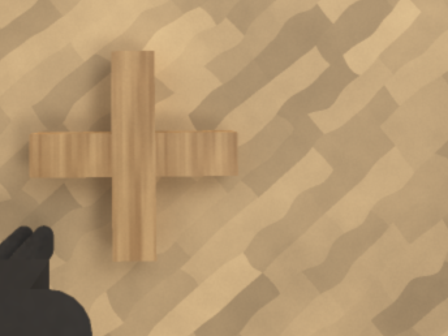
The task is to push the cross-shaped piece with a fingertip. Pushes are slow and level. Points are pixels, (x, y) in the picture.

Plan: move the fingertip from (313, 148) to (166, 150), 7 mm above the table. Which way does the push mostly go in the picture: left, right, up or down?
left

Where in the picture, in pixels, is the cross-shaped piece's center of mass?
(134, 153)

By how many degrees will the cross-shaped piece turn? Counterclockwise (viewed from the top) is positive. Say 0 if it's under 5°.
0
